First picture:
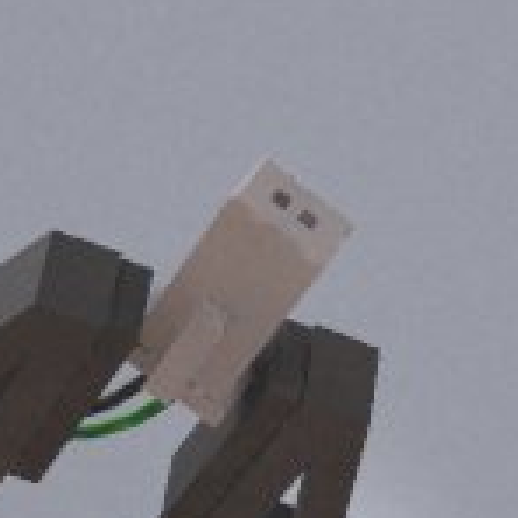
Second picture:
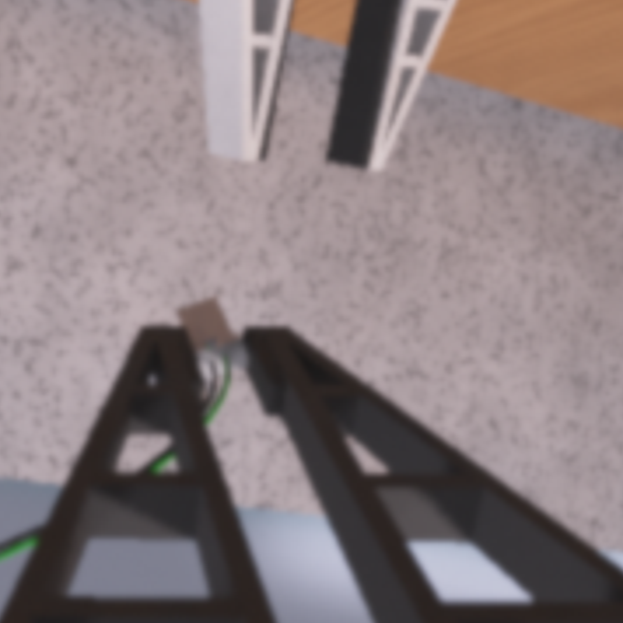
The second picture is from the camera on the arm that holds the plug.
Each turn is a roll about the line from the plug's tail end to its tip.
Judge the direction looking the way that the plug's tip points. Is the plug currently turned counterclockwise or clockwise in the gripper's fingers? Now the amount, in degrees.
Counterclockwise, 22 degrees
